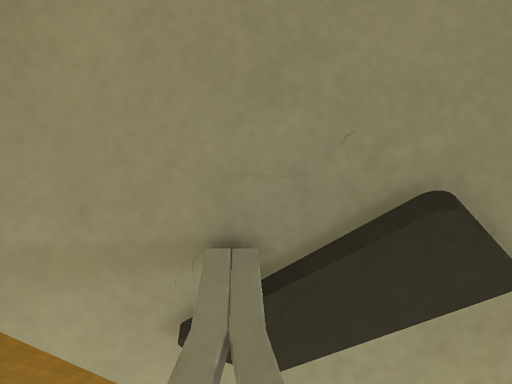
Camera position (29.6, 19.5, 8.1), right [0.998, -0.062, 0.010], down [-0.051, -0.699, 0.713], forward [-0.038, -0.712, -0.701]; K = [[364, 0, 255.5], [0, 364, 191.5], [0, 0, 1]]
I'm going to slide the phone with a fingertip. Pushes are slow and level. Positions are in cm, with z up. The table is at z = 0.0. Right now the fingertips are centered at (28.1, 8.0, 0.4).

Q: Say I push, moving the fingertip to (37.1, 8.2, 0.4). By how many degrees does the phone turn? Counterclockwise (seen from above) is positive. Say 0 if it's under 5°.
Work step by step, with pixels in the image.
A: The push goes from (232, 261) to (478, 248).
In the image, it goes mostly right.
The center of mass is at (328, 309).
The push's line passes above the center of mass.
Pushing right, above the center of mass, turns it clockwise.
Answer: -26
